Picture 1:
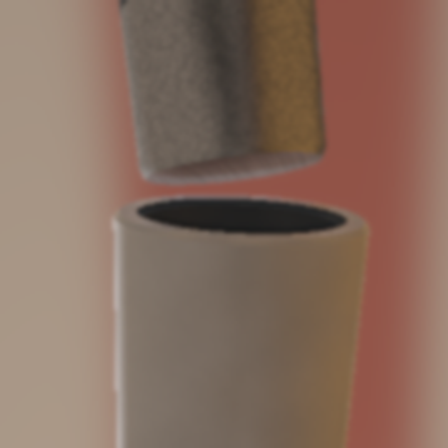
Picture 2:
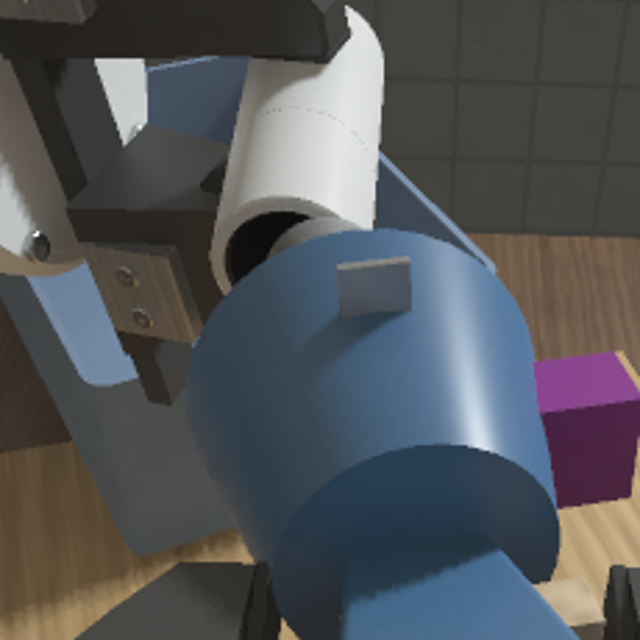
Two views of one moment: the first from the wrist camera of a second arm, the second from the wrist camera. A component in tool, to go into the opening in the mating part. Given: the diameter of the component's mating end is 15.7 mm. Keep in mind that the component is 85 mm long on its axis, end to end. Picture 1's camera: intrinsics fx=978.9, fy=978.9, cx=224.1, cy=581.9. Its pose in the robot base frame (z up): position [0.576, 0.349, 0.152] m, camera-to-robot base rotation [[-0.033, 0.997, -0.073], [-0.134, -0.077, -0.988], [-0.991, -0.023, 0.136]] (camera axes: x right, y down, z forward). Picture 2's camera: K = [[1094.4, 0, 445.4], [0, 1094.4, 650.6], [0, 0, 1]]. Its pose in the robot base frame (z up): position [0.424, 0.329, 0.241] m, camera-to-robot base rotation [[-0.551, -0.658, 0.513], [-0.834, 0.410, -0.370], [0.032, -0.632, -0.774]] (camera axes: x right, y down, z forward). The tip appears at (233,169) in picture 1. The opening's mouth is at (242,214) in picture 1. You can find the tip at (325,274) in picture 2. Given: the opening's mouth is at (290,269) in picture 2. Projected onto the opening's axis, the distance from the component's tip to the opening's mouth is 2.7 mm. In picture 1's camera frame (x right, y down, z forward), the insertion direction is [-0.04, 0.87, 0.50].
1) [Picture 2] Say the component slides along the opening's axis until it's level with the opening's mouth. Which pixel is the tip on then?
(326,261)
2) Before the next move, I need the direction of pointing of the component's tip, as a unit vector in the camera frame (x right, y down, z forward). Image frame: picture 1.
[0.11, 0.96, 0.27]
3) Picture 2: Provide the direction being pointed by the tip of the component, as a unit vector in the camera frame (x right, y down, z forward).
[-0.22, -0.70, 0.68]
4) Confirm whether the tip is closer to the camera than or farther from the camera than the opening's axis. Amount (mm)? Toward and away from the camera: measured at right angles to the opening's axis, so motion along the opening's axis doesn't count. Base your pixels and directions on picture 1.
Farther, 4.9 mm
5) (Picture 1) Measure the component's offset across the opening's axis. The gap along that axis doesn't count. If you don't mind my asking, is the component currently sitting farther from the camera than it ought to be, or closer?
farther
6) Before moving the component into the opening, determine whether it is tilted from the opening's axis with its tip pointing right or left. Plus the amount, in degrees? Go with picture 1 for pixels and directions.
Right, 9°
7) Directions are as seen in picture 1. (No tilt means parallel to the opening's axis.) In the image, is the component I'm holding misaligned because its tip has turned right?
Yes
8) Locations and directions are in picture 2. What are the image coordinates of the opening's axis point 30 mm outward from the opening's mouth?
(267,435)
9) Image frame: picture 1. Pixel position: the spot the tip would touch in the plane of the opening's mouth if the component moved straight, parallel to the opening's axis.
(232,204)
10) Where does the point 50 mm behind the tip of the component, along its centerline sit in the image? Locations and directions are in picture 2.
(402,515)
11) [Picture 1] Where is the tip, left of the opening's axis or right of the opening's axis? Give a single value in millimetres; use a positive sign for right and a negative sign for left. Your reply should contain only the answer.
-0.8
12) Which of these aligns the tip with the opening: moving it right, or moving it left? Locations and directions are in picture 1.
Right
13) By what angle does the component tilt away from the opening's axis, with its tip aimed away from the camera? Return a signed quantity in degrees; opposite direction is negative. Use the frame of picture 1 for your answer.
-14
